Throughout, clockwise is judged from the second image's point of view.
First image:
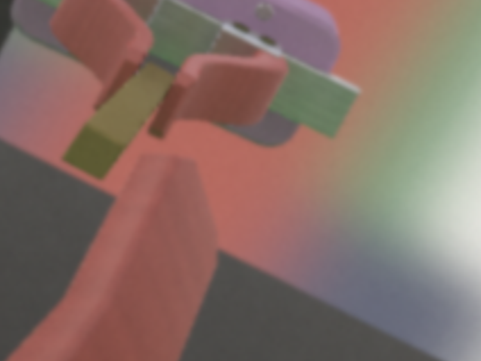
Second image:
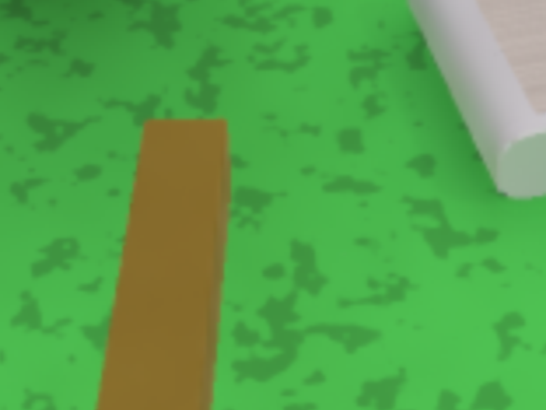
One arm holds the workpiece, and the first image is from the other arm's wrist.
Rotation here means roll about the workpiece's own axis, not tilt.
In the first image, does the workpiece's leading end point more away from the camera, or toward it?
toward

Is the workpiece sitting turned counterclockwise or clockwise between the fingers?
counterclockwise
